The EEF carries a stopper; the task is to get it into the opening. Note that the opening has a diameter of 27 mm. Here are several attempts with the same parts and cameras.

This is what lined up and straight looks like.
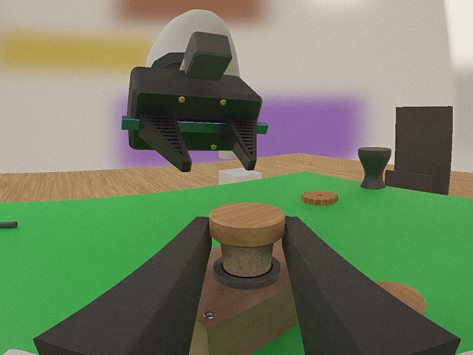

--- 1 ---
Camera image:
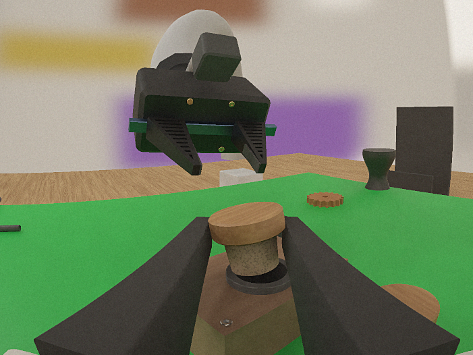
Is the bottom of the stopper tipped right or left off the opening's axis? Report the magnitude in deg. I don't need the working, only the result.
Right, 10°
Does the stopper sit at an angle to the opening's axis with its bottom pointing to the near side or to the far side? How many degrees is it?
Near side, 3°
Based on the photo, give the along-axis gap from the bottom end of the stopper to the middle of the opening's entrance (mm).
2.4 mm
